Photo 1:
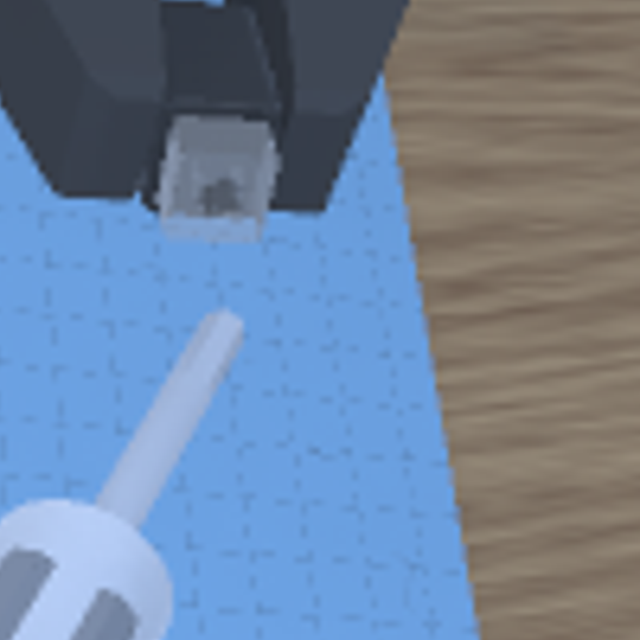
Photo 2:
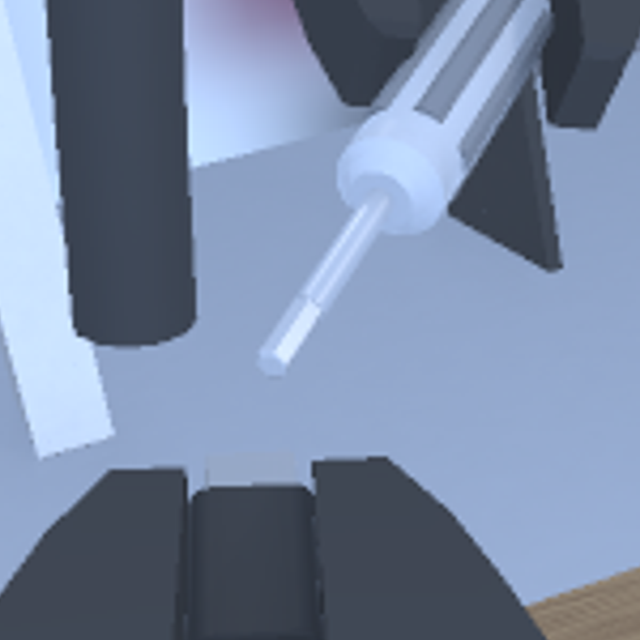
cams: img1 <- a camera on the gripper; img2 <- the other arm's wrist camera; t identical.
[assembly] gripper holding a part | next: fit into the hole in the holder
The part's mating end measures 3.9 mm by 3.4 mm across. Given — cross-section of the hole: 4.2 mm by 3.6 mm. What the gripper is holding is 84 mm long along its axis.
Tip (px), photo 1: (225, 327)
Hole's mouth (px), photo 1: (221, 198)
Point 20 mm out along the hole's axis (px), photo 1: (256, 337)
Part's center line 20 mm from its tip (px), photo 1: (148, 460)
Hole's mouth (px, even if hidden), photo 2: (251, 486)
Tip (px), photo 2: (270, 366)
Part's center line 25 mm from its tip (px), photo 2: (357, 235)
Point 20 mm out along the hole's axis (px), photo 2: (248, 356)
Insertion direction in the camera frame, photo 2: [0.06, 0.63, -0.77]
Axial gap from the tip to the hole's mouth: 19 mm
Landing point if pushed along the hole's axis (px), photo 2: (275, 487)
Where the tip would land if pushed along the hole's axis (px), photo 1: (195, 199)
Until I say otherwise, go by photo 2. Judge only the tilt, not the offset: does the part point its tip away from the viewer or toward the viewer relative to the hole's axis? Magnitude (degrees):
1.4° away
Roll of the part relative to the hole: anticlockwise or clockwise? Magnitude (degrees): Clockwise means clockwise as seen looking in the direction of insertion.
Can't tell exactly from this view: probably between 15.0° clockwise and 21.0° anticlockwise. I'd look again from closer, or from another side.
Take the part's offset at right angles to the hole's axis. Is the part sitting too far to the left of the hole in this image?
No
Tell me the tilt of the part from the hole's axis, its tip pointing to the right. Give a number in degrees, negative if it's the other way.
-26.0
